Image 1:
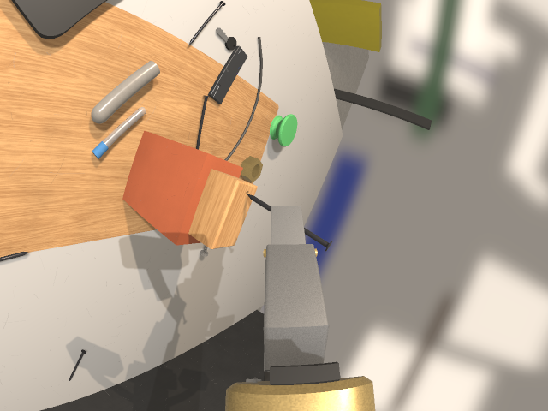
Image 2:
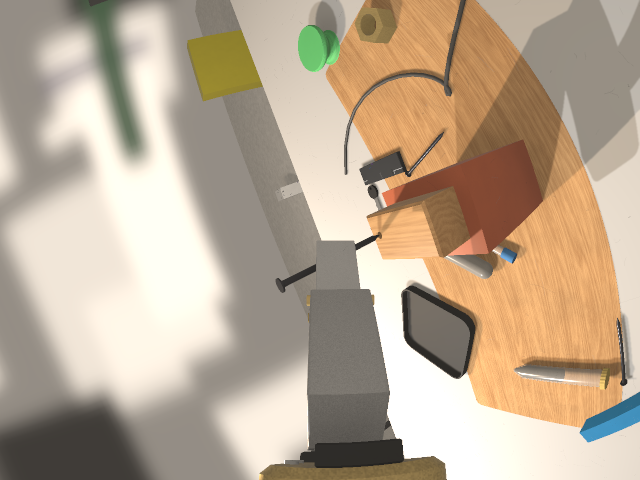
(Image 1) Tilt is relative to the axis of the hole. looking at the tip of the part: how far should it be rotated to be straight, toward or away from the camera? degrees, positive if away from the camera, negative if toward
+2°
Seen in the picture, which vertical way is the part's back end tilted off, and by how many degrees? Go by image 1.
Down, 7°
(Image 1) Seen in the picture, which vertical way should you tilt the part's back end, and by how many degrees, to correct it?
Up, 7°
